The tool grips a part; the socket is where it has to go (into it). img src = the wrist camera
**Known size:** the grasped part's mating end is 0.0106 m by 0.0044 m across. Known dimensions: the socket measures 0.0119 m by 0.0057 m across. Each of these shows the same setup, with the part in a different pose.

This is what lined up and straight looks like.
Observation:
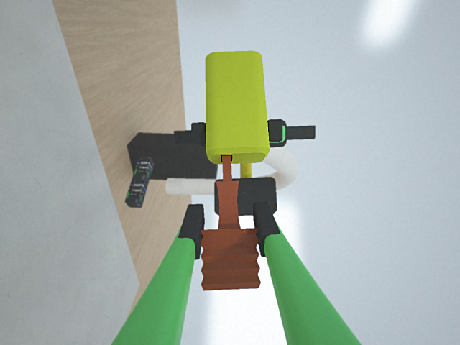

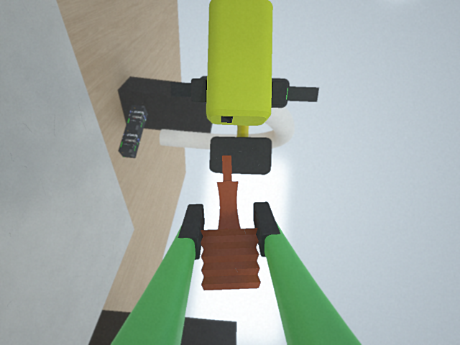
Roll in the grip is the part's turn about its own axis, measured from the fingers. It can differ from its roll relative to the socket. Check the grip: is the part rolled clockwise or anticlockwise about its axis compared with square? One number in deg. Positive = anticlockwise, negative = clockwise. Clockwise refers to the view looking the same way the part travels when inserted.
0

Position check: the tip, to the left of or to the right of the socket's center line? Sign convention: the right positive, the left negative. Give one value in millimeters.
0.5

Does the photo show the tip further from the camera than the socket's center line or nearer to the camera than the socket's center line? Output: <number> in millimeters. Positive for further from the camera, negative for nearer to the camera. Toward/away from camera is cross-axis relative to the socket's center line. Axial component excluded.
3.2

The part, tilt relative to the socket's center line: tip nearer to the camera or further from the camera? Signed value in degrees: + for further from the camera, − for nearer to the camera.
11

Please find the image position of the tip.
(226, 158)

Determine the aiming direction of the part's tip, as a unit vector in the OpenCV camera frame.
[-0.04, -0.97, 0.23]

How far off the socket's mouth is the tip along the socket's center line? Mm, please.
18.9 mm

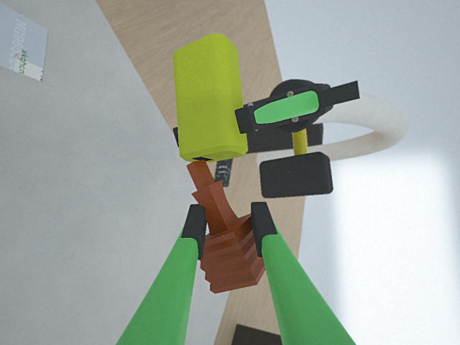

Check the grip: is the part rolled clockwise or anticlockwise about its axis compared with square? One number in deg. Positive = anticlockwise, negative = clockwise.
28

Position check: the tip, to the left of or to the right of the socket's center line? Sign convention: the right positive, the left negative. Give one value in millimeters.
-3.5

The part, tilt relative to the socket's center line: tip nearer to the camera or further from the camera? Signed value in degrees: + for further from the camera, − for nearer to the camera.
-1

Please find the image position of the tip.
(195, 162)

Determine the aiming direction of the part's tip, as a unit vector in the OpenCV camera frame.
[-0.42, -0.91, 0.05]

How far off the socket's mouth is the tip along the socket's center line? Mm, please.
1.8 mm

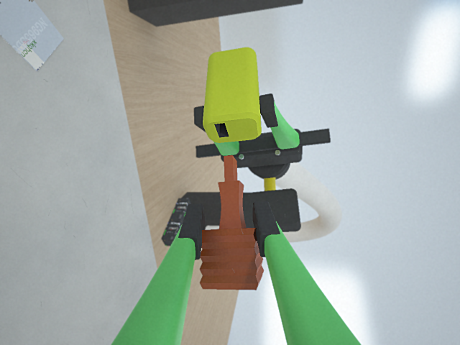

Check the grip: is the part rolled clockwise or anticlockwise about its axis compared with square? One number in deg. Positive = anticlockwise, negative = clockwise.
13

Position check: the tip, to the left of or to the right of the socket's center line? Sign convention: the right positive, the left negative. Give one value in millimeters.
4.9

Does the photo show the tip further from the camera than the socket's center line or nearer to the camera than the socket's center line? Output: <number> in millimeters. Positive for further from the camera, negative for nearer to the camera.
-1.5

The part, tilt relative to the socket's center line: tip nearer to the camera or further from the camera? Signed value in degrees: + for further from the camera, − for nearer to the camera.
-15

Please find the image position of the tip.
(230, 158)

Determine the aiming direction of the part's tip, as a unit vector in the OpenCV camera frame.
[-0.04, -0.97, 0.23]

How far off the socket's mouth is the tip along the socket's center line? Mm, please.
18.7 mm

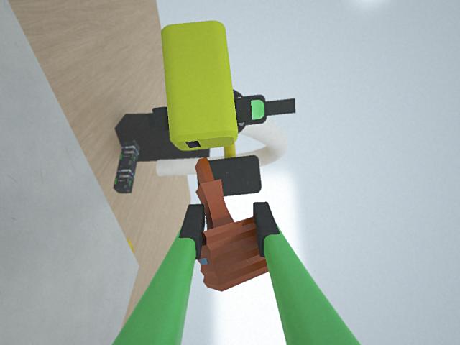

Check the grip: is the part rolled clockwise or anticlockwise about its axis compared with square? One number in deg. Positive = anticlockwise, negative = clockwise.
-19

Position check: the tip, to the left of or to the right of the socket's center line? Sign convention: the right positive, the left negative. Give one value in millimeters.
2.6

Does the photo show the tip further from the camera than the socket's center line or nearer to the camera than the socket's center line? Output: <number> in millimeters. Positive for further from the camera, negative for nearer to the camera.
9.6

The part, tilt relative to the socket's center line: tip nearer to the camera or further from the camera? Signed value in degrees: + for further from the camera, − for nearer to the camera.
10

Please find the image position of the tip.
(200, 162)

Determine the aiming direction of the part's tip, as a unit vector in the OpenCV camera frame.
[-0.31, -0.91, 0.27]

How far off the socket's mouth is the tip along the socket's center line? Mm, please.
6.9 mm

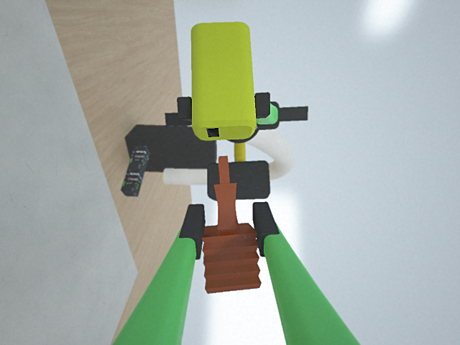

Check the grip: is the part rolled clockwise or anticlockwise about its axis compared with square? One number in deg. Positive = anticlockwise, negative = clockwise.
-3

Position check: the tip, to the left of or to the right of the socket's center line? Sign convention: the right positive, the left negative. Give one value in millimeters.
4.3

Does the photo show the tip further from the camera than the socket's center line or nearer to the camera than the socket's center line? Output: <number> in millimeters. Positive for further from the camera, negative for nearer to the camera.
-0.5

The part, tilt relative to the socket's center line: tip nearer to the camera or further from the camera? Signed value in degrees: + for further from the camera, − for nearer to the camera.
-8

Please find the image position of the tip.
(222, 157)

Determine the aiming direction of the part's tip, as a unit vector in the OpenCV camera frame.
[-0.07, -1.00, 0.05]

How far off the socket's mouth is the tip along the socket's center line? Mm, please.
12.8 mm

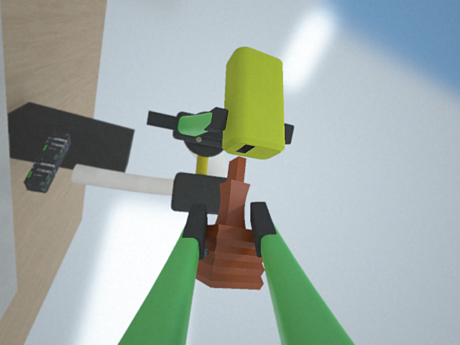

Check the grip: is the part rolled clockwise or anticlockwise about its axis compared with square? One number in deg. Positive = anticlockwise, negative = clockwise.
-27

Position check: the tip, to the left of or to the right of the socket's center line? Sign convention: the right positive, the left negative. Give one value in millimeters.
-3.8

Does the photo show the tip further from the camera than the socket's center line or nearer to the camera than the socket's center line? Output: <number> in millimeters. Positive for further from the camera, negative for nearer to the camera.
-1.1

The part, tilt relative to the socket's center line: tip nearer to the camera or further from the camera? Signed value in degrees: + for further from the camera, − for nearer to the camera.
2

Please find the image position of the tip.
(237, 159)

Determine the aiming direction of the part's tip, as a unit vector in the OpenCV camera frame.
[0.12, -0.95, 0.29]

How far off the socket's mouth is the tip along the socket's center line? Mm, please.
6.3 mm

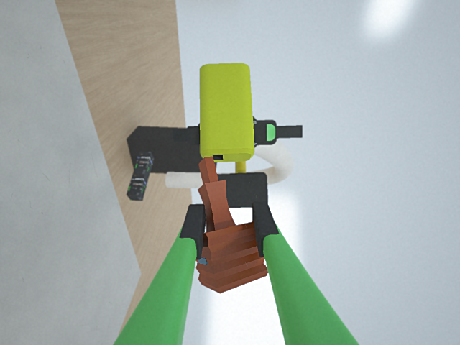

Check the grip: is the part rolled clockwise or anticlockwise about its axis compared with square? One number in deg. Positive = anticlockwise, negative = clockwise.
-23

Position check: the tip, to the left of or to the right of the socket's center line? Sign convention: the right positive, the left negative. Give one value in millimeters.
-6.7

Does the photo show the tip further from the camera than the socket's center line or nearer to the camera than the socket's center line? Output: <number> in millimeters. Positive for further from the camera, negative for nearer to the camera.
-17.6

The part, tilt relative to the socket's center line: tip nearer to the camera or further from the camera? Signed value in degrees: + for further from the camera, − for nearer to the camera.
2

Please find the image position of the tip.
(205, 160)

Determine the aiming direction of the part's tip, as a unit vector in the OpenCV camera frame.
[-0.23, -0.95, 0.21]

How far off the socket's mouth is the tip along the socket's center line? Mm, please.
6.0 mm
